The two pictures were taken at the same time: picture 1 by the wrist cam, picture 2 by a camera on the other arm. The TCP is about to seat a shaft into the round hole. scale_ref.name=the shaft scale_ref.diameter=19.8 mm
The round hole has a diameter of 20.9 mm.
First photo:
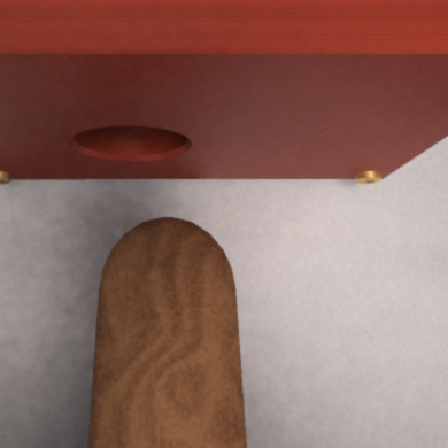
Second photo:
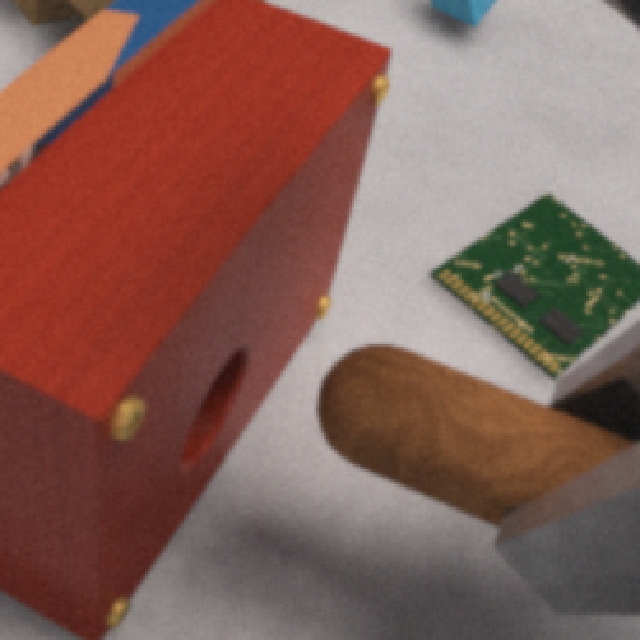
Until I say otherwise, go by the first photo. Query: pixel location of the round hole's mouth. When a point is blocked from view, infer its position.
(130, 145)
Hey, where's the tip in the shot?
(167, 220)
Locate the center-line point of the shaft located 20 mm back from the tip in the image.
(167, 378)
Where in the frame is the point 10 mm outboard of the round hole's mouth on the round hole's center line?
(128, 201)
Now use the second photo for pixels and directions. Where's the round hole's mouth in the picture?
(216, 408)
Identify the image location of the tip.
(323, 384)
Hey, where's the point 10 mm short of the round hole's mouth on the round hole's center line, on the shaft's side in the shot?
(270, 436)
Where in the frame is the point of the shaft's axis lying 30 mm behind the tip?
(501, 458)
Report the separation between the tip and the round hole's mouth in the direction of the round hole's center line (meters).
0.0145 m
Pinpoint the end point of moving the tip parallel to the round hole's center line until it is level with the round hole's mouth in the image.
(242, 344)
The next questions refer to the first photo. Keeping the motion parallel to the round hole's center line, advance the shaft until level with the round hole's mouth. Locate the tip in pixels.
(167, 129)
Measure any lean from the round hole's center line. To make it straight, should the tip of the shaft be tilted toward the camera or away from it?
The tip should be tilted 5.9° toward the camera.
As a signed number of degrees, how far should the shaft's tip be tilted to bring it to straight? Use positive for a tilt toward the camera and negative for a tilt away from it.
+5.9°
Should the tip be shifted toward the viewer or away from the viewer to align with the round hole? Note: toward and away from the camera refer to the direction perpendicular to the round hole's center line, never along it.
Away
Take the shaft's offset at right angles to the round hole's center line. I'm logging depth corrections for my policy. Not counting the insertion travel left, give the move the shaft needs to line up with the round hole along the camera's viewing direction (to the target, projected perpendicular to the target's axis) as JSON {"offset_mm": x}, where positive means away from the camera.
{"offset_mm": 9.8}
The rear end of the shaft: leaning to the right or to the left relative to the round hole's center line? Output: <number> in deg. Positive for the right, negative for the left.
-0.1
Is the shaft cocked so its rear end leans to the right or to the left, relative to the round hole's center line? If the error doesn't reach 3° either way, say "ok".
ok
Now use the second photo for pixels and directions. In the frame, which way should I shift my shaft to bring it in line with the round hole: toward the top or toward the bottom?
bottom
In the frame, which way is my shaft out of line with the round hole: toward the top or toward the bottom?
top
